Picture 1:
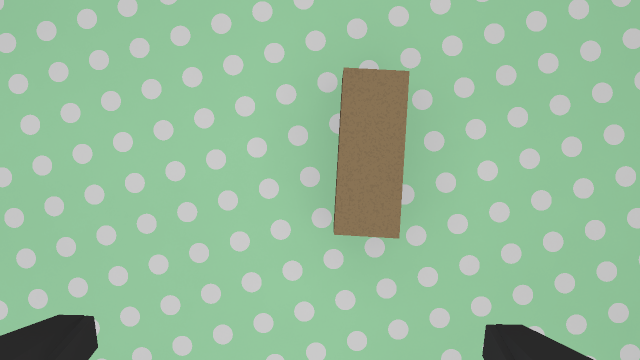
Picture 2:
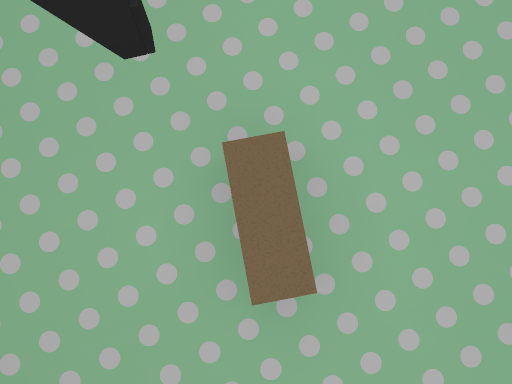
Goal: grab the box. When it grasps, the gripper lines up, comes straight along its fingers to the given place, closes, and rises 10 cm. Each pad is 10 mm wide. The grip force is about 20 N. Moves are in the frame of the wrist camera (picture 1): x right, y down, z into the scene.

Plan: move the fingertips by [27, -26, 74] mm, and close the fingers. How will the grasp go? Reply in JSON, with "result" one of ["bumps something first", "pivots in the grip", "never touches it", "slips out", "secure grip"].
{"result": "secure grip"}

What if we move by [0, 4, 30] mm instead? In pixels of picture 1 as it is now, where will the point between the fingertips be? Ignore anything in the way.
[294, 316]
